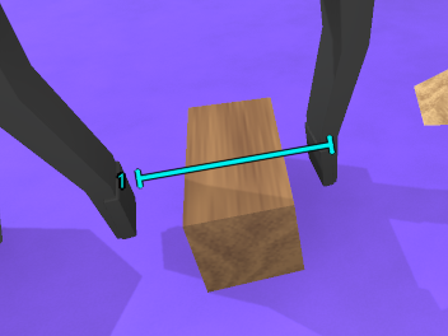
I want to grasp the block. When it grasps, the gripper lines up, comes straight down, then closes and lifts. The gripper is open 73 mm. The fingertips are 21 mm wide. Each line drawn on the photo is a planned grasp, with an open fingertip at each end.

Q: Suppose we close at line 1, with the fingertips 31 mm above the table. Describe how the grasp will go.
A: It's held firmly, and lifts cleanly.
